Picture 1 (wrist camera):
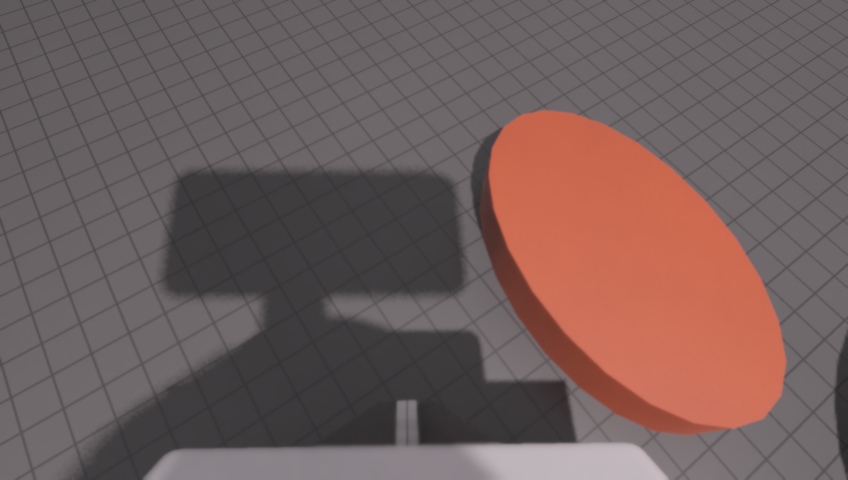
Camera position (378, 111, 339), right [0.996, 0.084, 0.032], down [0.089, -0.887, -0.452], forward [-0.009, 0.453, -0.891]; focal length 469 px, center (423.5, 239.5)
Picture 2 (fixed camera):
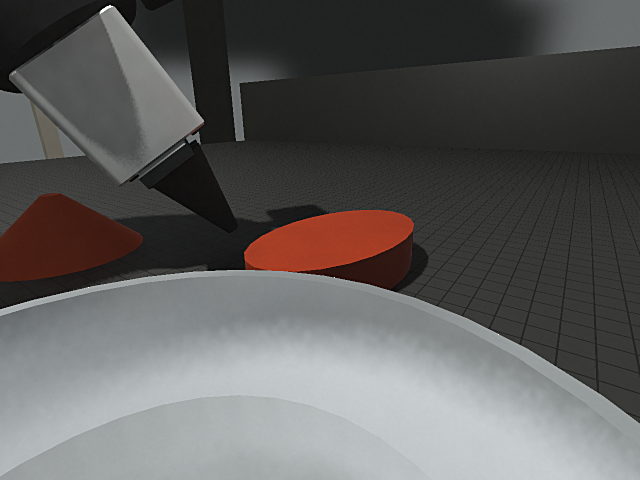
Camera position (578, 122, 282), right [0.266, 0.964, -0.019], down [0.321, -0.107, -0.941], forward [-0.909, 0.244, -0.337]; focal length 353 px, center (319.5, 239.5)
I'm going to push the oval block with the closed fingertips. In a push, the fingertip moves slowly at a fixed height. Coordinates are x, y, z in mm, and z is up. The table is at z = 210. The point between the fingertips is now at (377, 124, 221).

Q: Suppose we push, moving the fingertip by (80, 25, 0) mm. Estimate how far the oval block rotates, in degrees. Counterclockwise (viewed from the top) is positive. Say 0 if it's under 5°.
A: 36
